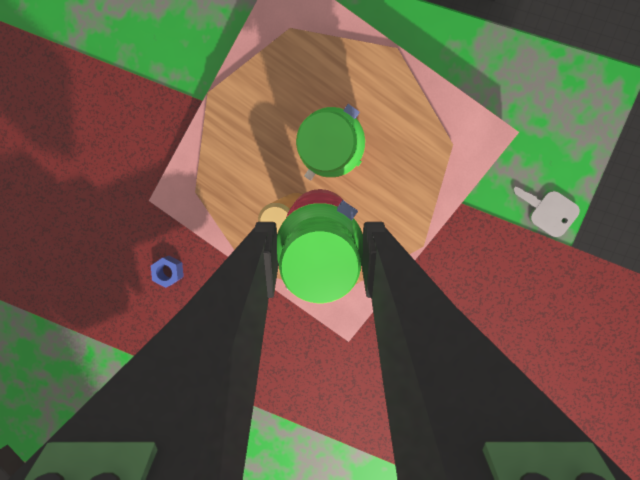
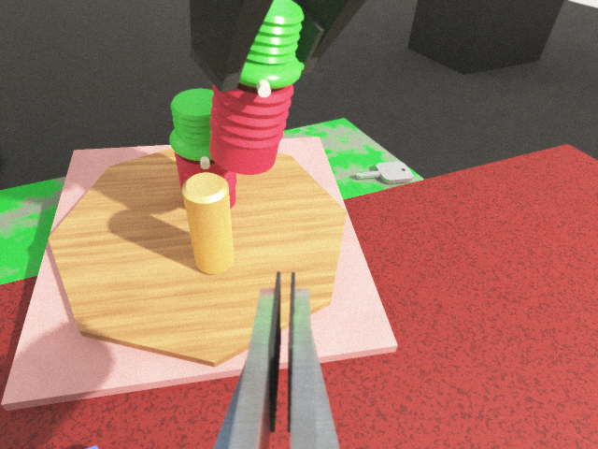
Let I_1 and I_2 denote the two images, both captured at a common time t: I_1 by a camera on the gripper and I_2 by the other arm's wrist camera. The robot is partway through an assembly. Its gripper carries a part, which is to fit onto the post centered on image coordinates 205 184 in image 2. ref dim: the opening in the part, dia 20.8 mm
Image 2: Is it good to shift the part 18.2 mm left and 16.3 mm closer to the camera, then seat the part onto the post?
Not yet. Tilt the part's rear end 9° left, pivoting on its leading end. Then make that move, and push it straight on.
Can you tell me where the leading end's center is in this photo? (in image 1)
(319, 219)
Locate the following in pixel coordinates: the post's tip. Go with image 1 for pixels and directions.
(275, 222)
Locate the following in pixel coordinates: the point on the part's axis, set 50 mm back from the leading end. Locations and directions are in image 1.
(319, 251)
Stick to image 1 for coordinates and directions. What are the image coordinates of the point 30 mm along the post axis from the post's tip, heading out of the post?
(258, 234)
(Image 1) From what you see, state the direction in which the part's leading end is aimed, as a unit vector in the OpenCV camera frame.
[0.00, -0.30, 0.95]
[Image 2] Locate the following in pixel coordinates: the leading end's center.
(242, 154)
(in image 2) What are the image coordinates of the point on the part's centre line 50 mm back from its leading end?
(259, 49)
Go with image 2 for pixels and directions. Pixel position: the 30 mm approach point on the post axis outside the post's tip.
(197, 126)
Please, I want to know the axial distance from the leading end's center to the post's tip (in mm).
3.1 mm
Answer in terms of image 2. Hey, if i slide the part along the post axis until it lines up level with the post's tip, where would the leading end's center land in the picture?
(243, 159)
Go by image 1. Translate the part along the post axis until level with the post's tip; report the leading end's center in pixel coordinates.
(320, 218)
